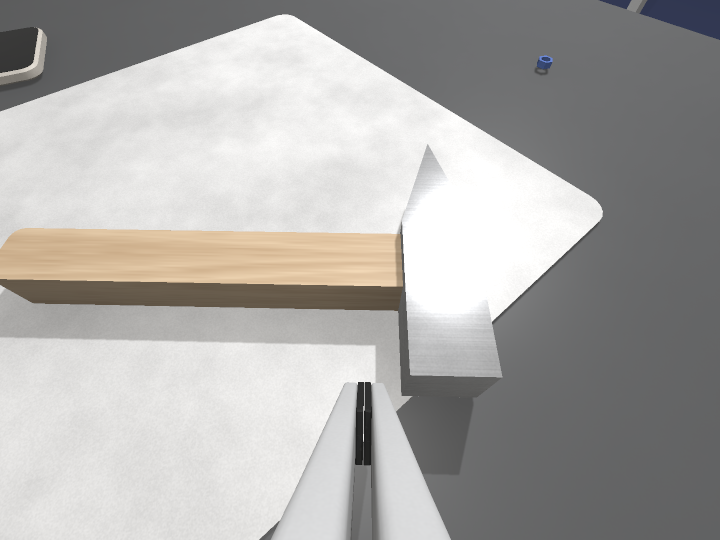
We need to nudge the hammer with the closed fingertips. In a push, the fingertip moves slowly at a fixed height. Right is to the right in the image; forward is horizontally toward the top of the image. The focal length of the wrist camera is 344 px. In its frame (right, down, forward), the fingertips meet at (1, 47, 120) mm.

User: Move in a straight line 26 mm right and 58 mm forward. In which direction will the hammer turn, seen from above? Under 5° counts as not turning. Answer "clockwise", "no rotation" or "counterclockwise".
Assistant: no rotation
